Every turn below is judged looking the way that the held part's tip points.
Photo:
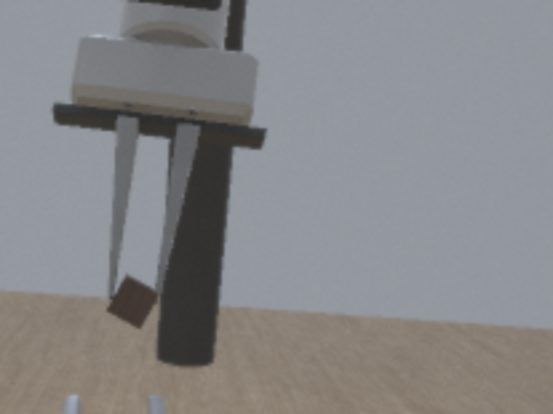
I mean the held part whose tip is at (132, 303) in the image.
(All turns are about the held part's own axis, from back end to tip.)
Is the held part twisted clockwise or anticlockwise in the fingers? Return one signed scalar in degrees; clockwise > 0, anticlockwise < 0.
-21
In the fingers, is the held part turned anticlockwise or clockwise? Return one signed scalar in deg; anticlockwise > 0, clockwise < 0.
+21
